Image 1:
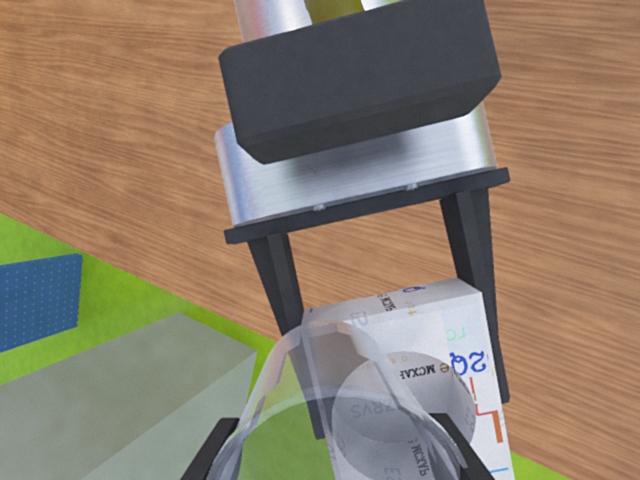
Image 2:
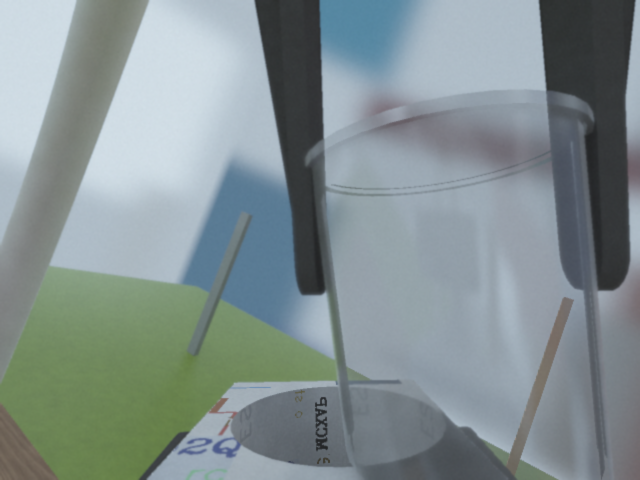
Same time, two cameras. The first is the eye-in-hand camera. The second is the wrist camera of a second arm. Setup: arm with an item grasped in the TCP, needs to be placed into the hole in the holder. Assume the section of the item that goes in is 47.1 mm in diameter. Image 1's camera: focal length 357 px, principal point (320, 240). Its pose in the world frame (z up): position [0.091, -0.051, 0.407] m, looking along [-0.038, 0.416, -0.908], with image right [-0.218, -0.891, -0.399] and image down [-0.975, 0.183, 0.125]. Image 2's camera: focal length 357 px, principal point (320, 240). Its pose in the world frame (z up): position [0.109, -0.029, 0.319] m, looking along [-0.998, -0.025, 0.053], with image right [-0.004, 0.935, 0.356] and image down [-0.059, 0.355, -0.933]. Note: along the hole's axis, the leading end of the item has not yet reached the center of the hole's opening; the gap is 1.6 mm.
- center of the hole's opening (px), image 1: (403, 420)
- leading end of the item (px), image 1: (326, 383)
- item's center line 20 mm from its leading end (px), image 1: (329, 414)
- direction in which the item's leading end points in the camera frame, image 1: [-0.03, -0.08, 1.00]
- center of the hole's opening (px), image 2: (336, 415)
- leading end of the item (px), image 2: (463, 442)
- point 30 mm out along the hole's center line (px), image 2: (333, 298)
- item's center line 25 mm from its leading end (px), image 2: (449, 316)
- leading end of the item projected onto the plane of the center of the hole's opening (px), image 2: (463, 450)
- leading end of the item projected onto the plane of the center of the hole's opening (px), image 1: (326, 380)
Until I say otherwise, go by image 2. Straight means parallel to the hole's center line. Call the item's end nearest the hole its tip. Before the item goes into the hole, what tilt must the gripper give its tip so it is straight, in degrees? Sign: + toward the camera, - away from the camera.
+2.0°
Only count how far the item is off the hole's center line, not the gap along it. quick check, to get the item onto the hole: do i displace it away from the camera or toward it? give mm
away from the camera, 16.3 mm
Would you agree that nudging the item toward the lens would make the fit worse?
Yes
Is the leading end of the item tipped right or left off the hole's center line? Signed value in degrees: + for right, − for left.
2.8
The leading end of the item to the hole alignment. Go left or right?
left
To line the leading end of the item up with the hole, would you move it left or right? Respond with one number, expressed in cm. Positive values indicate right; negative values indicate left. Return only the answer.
-2.79
